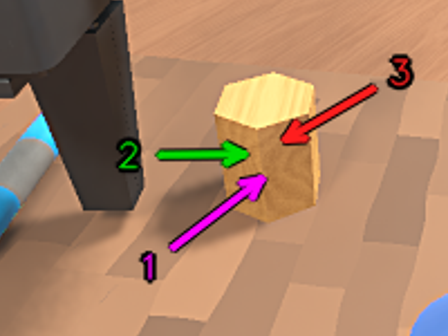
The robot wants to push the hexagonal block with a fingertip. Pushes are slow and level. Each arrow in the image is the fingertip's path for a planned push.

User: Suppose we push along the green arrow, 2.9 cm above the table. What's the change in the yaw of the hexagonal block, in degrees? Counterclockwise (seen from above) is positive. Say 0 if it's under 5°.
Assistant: 22
